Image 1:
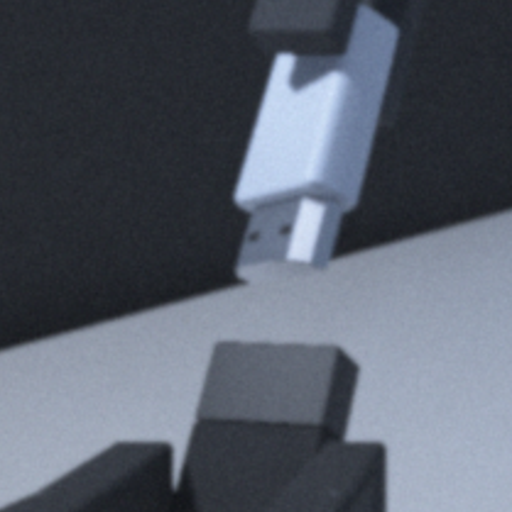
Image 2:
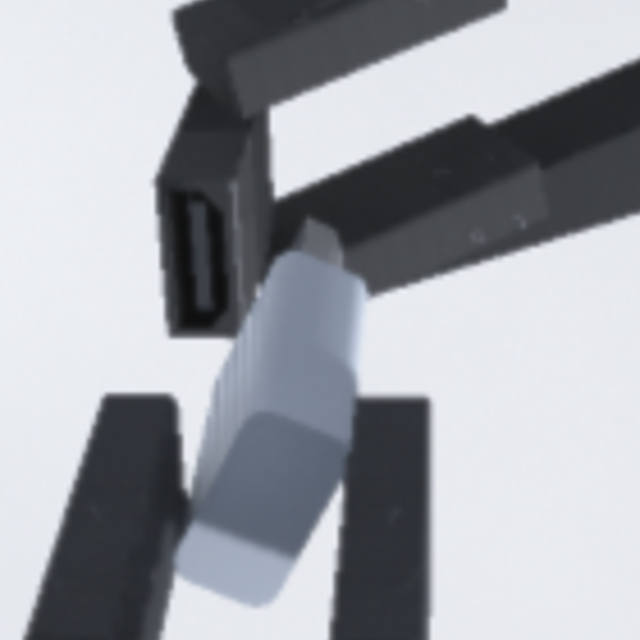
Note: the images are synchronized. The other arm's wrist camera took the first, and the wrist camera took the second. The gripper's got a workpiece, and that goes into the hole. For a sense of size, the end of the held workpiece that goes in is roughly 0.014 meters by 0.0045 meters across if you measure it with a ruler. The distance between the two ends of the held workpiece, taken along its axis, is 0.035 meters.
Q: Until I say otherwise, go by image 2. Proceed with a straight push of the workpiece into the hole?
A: Not yet. Swing the workpiece's tail end 3 degrees further from the camera, pivoting on its tip. Twist it 26 degrees anticlockwise, as seen from its tail end. Shift the workpiece 9 mm to the left and 4 mm further from the camera. Then slide it straight in.
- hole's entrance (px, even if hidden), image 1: [289, 352]
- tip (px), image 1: [275, 272]
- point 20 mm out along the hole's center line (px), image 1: [322, 212]
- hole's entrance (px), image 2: [199, 261]
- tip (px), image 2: [297, 291]
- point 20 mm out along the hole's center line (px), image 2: [162, 373]
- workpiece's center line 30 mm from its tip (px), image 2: [267, 473]
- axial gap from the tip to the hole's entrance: 7 mm
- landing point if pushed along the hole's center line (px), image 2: [305, 255]
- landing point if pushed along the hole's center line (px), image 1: [261, 324]
